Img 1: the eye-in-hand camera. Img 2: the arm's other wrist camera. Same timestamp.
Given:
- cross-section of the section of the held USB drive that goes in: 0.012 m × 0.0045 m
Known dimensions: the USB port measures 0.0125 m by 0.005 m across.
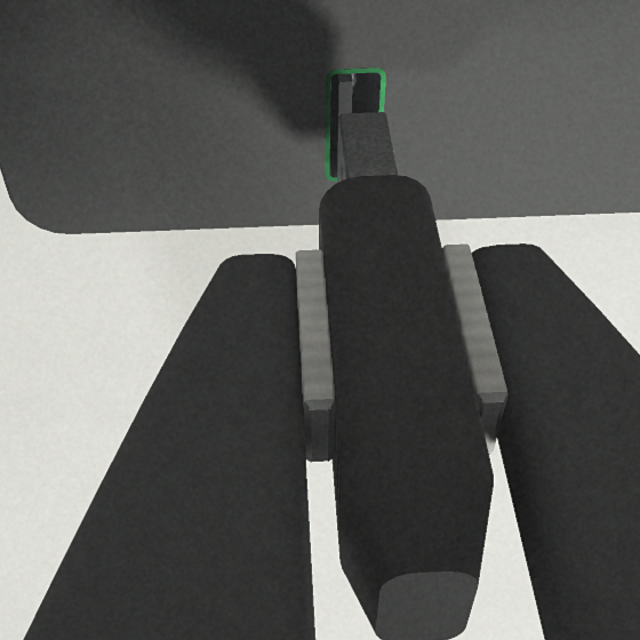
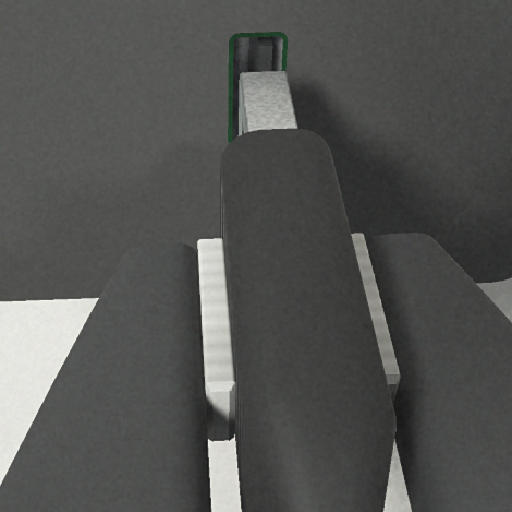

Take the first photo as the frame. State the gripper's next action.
It's lined up and straight, so guide it straight in.
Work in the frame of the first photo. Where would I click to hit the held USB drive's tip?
(360, 164)
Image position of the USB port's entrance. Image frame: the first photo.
(354, 127)
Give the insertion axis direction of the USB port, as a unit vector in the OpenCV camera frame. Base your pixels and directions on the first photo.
[-0.04, -0.74, 0.68]
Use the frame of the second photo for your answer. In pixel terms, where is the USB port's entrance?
(256, 92)
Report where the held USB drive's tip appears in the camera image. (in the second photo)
(260, 124)
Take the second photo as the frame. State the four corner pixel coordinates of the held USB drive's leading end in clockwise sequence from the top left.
(239, 71), (286, 69), (280, 172), (237, 174)
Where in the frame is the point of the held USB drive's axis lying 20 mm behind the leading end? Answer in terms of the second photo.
(281, 261)
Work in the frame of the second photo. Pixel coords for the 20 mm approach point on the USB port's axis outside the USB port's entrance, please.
(275, 215)
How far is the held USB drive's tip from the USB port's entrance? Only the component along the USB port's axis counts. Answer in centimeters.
0.62 cm
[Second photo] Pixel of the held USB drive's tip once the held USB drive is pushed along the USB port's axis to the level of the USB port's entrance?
(255, 91)
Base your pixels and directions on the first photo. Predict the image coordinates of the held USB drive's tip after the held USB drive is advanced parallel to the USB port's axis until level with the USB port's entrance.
(354, 128)
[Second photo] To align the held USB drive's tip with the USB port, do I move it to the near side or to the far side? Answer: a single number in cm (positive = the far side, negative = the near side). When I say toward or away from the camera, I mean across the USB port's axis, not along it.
0.02
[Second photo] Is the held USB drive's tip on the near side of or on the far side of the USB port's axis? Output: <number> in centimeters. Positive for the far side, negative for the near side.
-0.02
